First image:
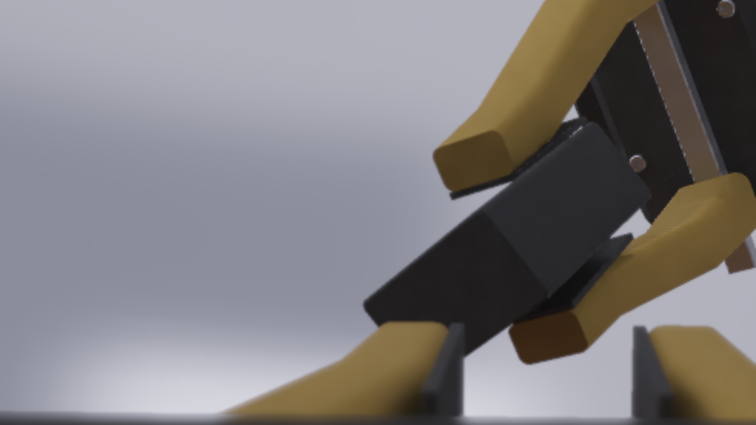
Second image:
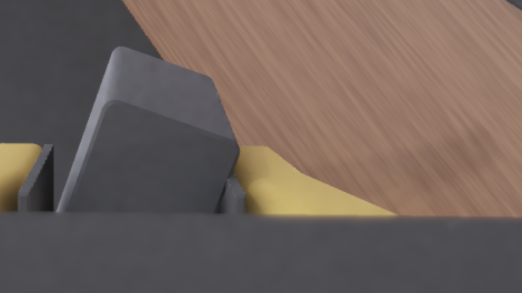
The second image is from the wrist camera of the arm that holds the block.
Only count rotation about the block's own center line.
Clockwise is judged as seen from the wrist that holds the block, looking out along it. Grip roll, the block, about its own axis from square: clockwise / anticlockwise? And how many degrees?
18.9° clockwise

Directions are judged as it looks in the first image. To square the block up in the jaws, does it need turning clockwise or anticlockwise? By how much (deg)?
18.9° clockwise

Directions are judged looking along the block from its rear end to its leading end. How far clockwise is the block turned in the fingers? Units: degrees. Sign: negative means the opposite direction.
18.9
